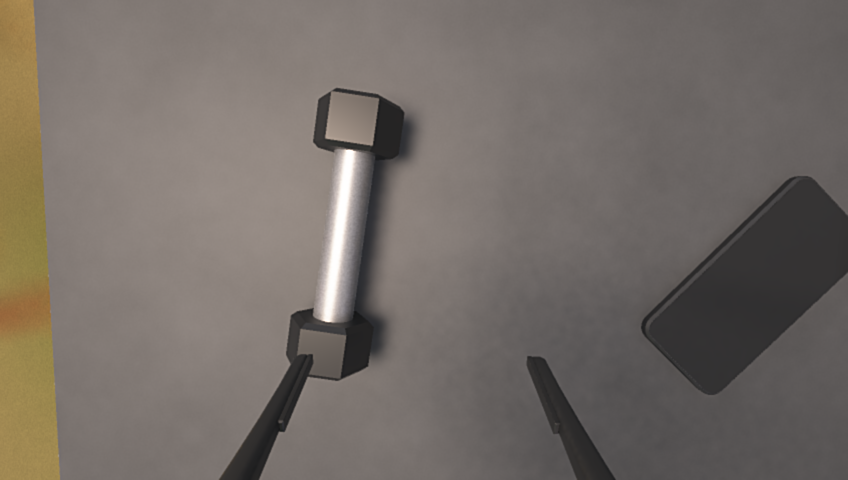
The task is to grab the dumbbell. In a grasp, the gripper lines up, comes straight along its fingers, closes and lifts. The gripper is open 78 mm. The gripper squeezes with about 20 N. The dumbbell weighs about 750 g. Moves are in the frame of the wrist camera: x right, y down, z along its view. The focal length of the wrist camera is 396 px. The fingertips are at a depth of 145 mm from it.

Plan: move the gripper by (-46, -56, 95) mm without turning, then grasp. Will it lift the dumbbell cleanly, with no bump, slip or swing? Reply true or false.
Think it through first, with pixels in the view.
Open fingertips: (282, 219) and (410, 220)
Their height above the table: 21 mm
Way in: clear.
The fingers overlap it by 14 mm from their tips.
Width at the pads: 24 mm
Once gripped, the pads press on it about 10° from head-on.
Weight: about 750 g
Center of mass: (343, 236)
The pads can hold that.
Answer: true

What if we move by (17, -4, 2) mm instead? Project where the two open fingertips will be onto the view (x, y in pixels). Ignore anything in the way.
(362, 346) and (571, 348)

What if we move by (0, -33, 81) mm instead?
(352, 257) and (489, 258)

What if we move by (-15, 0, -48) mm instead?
(196, 417) and (516, 419)

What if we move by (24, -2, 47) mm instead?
(389, 324) and (550, 326)

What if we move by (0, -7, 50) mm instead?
(341, 314) and (500, 315)

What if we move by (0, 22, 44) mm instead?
(339, 376) and (502, 377)

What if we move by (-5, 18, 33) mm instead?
(321, 377) and (495, 378)

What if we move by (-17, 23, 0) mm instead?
(267, 420) and (480, 422)
